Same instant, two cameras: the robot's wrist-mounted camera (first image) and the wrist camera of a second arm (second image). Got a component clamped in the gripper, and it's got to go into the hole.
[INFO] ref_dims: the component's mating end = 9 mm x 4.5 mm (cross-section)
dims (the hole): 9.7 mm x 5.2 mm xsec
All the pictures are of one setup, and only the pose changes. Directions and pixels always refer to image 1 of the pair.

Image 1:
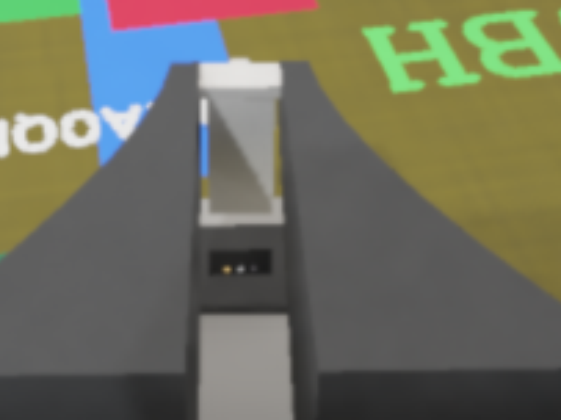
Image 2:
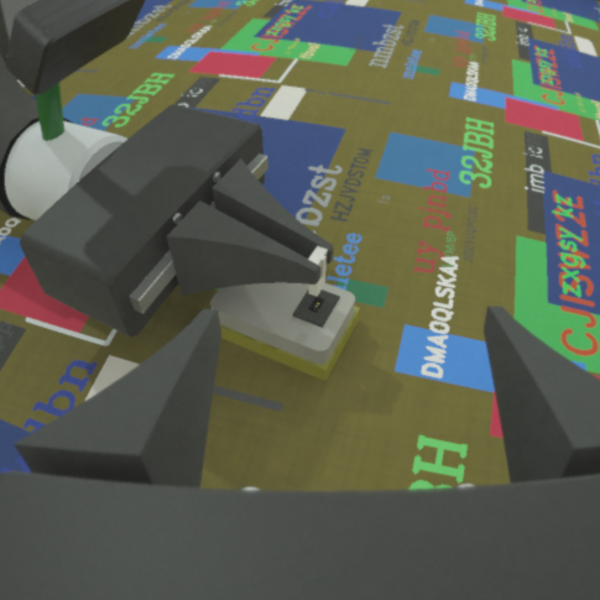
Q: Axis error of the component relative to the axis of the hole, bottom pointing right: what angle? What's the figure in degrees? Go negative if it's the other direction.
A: 0

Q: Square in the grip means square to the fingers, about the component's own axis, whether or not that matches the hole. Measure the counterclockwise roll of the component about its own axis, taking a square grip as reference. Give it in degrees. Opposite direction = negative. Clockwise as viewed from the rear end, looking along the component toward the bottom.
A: 0

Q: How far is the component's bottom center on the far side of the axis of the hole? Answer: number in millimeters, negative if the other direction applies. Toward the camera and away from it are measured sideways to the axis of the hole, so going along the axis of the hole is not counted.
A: 0.0
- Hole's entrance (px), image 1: (240, 262)
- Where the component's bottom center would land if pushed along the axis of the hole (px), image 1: (240, 262)
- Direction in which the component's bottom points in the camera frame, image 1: [0.01, 0.81, 0.59]

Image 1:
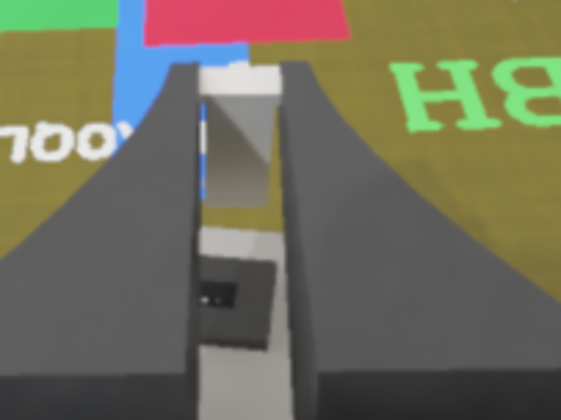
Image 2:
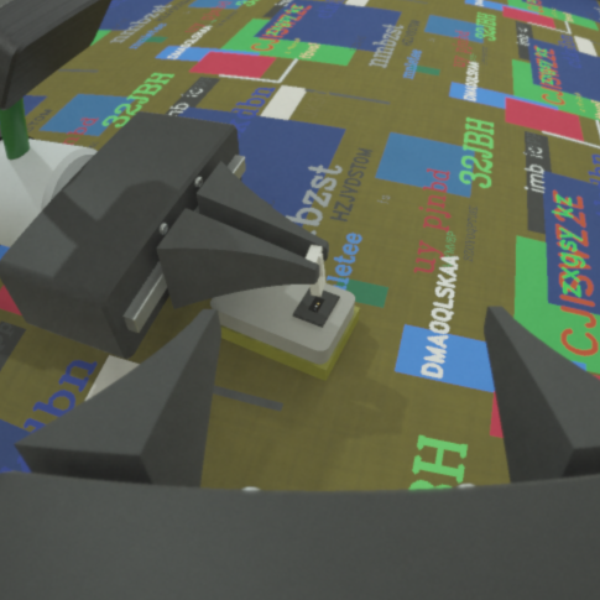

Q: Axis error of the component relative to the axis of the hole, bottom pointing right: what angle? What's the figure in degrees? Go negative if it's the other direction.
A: -2

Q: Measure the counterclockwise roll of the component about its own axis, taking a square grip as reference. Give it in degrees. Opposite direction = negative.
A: +2

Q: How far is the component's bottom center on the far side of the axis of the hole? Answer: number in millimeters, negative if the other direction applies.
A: +2.3
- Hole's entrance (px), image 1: (204, 293)
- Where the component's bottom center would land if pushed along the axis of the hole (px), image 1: (235, 281)
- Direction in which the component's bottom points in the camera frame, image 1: [-0.03, 0.74, 0.68]

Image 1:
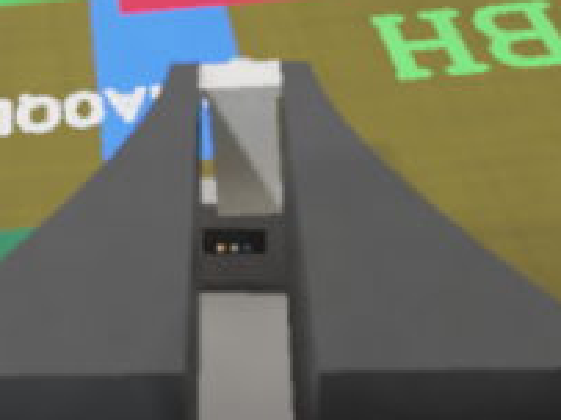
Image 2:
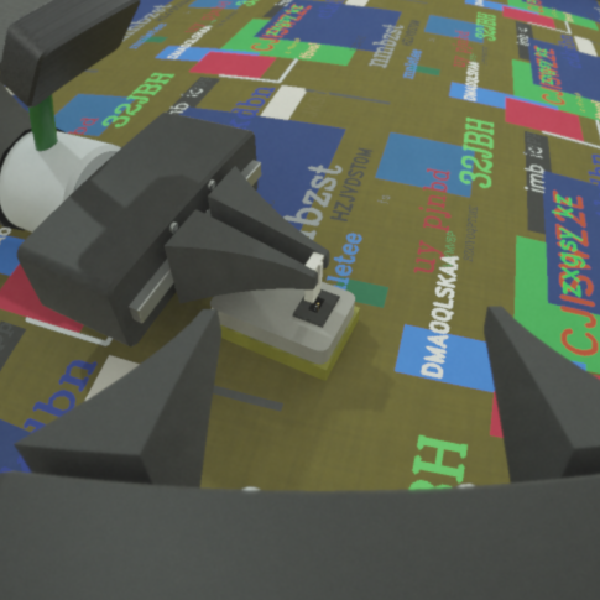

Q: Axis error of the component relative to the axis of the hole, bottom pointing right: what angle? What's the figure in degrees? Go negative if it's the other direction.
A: +3

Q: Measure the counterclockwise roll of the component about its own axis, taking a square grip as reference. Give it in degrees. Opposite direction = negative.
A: 0

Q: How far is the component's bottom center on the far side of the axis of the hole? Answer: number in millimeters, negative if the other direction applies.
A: -1.2
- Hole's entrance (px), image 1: (233, 241)
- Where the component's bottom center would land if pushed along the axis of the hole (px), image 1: (249, 247)
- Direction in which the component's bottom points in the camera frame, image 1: [0.07, 0.81, 0.58]

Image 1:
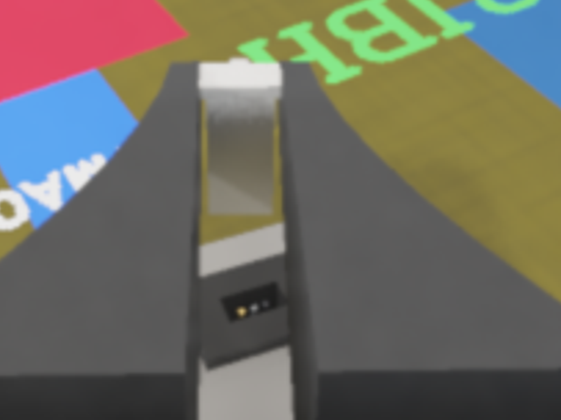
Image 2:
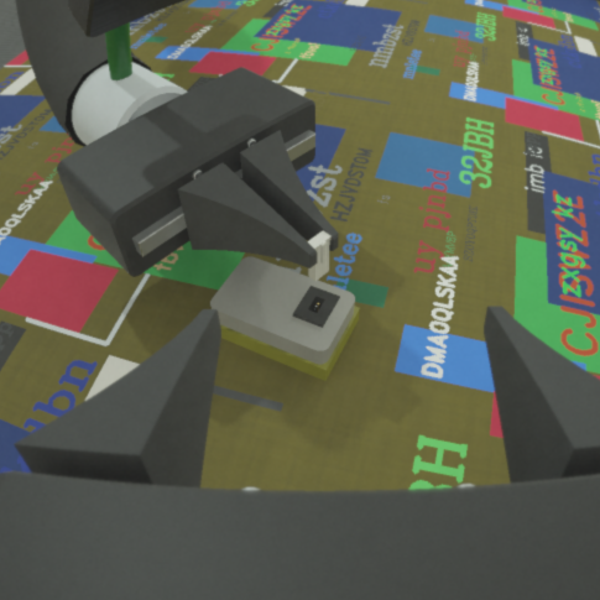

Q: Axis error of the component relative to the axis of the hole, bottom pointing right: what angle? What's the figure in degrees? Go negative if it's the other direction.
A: -2

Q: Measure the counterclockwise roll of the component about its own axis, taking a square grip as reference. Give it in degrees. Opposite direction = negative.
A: 0

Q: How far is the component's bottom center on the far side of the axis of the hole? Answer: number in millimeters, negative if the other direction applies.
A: -0.2
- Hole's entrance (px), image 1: (253, 301)
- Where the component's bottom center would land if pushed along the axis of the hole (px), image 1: (245, 303)
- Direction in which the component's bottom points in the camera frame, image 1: [0.01, 0.81, 0.59]

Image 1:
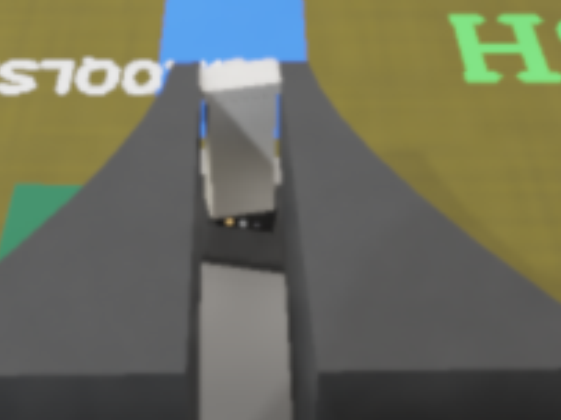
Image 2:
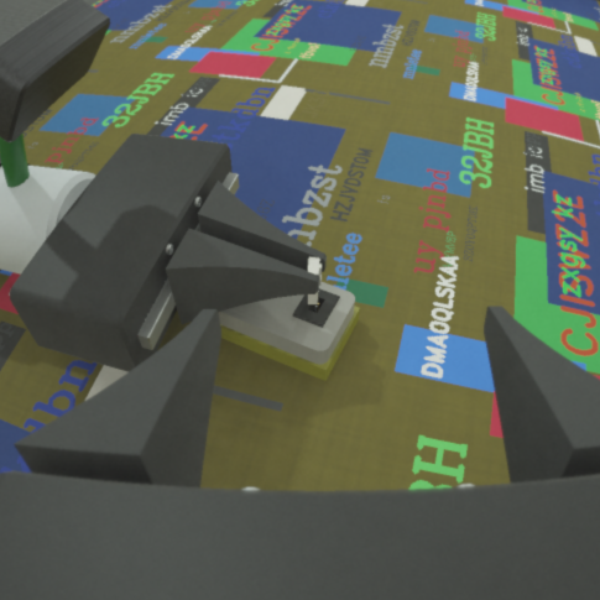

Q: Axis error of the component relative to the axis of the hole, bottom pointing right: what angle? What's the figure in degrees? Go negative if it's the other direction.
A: 0

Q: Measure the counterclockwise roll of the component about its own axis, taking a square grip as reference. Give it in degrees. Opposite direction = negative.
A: +11

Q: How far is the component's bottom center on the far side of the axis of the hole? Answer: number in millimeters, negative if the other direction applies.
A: -1.8
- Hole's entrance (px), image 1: (243, 216)
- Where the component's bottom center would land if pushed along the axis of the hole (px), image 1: (239, 225)
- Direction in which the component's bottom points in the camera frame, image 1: [0.01, 0.81, 0.59]
